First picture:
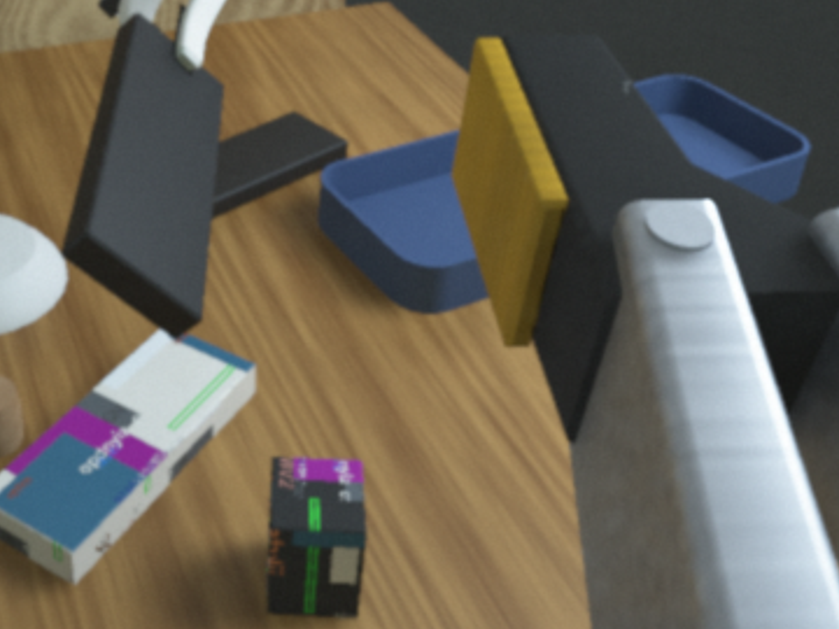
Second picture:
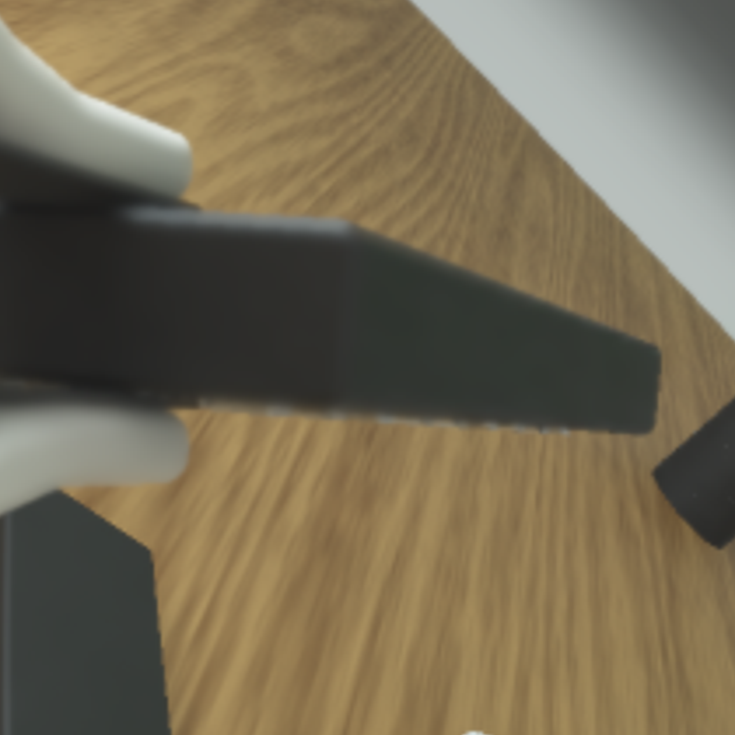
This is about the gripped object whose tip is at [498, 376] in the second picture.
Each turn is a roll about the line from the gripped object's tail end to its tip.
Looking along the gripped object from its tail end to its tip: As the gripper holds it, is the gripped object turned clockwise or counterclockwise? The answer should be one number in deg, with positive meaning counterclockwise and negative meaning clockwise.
-6
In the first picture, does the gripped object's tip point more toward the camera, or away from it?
toward
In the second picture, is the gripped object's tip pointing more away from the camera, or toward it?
away
